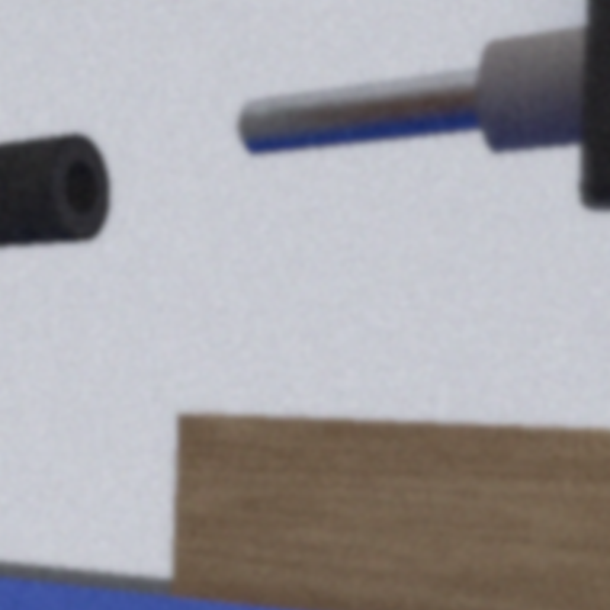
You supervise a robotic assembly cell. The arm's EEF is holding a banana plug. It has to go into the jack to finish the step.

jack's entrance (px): (81, 188)
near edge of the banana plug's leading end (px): (236, 129)
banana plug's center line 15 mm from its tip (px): (448, 103)
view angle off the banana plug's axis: 61°
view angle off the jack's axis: 55°
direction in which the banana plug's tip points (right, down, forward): [-0.80, -0.05, 0.59]
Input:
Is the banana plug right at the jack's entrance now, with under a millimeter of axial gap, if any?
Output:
no
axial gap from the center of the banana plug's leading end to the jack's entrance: 15.6 mm
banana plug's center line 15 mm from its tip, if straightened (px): (451, 103)
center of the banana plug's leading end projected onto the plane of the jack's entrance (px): (72, 149)
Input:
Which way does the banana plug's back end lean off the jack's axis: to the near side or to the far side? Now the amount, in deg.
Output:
2° to the near side
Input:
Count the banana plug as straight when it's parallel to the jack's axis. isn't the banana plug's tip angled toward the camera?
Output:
no
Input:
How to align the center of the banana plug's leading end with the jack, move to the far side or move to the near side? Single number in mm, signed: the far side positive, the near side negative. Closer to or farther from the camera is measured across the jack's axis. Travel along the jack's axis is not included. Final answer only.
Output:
0.7
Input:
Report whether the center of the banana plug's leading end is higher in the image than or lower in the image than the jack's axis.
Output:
higher
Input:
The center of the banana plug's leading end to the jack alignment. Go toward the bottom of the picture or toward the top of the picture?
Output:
down
